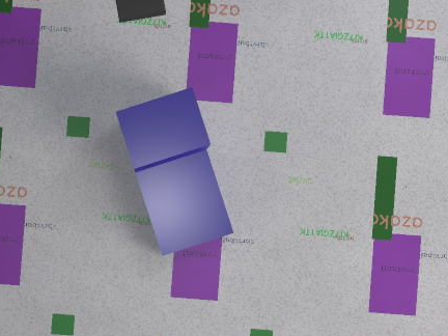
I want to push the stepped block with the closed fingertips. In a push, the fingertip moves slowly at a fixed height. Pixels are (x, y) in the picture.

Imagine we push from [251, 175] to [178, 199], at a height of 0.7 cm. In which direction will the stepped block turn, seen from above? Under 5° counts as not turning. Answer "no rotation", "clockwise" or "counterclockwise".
clockwise

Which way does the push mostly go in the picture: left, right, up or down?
left
